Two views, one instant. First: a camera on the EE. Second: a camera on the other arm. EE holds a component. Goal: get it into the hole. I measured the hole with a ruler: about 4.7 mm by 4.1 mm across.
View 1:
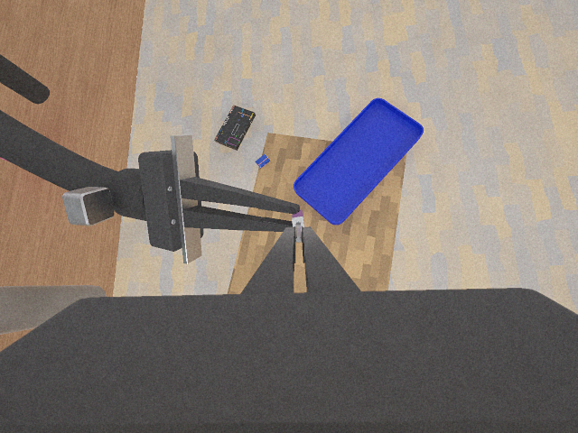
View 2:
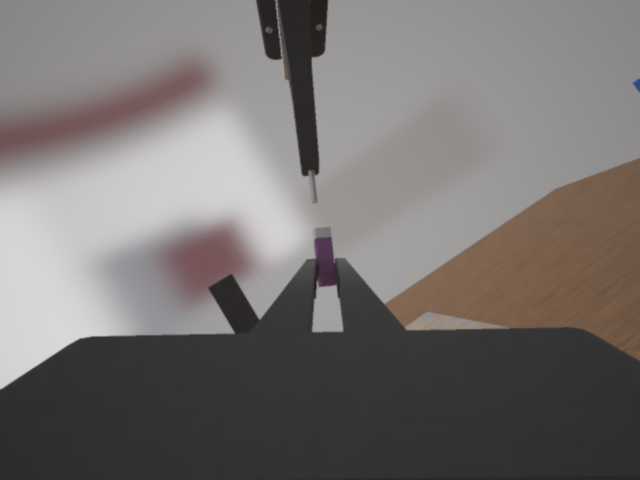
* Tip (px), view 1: (298, 227)
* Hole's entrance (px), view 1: (298, 224)
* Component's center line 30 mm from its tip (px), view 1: (298, 239)
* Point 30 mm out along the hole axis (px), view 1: (298, 235)
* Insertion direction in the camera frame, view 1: [0.02, -0.22, 0.98]
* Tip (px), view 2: (314, 202)
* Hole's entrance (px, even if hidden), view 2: (321, 229)
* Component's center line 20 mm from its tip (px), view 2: (311, 172)
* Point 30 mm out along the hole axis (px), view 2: (316, 183)
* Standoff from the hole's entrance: 18 mm
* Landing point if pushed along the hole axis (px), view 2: (317, 229)
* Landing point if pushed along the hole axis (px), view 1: (298, 221)

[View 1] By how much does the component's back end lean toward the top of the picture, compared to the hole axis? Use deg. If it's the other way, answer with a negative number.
0.0

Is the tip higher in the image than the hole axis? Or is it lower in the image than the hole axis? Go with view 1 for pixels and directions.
Higher

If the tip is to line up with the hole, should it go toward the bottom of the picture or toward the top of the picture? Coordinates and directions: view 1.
Down

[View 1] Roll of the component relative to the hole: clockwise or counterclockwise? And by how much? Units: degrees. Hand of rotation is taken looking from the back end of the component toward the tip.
Unclear from this view: probably between 22.0 degrees clockwise and 21.0 degrees counterclockwise. I'd look again from closer, or from another side.

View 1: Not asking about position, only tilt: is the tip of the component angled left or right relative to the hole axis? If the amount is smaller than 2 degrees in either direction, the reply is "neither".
neither

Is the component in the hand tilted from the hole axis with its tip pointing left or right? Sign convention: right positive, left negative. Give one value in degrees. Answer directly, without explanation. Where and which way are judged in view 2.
0.0

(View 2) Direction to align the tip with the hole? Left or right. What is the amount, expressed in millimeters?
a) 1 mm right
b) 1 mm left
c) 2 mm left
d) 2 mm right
d

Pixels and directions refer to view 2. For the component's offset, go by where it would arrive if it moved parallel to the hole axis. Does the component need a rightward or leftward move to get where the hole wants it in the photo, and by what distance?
Rightward, 2 mm
